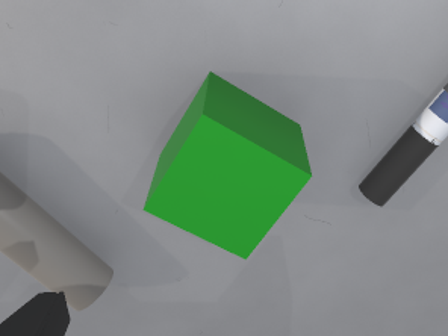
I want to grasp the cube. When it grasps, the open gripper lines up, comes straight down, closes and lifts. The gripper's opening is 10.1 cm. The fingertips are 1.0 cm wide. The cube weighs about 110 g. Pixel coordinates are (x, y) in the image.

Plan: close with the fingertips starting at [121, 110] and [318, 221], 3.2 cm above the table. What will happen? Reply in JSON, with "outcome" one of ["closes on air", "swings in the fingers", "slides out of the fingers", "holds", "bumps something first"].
{"outcome": "holds"}
